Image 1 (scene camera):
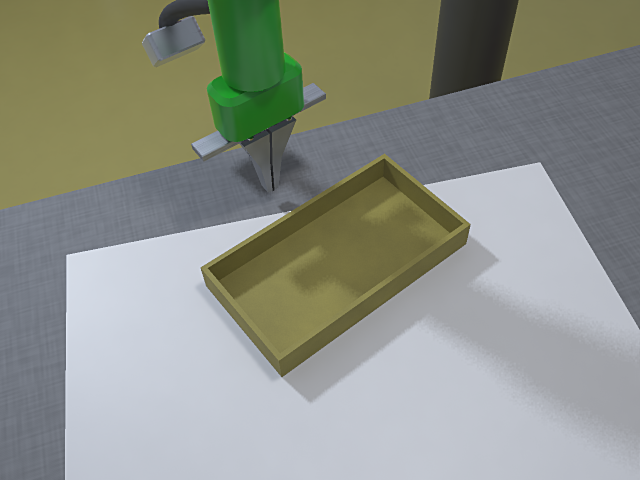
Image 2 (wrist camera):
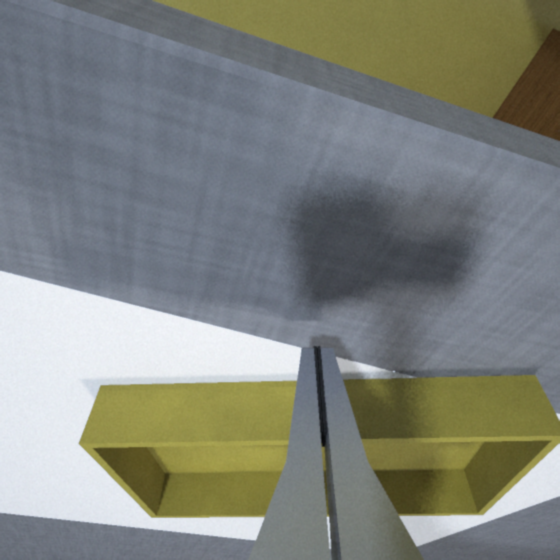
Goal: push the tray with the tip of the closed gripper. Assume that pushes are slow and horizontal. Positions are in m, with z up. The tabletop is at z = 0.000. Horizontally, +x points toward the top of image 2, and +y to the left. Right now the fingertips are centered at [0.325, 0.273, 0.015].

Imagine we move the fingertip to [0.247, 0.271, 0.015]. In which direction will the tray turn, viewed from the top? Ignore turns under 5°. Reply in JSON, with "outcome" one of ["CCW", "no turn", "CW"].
{"outcome": "no turn"}

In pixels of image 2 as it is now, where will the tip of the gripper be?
[311, 452]

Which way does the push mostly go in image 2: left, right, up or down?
down
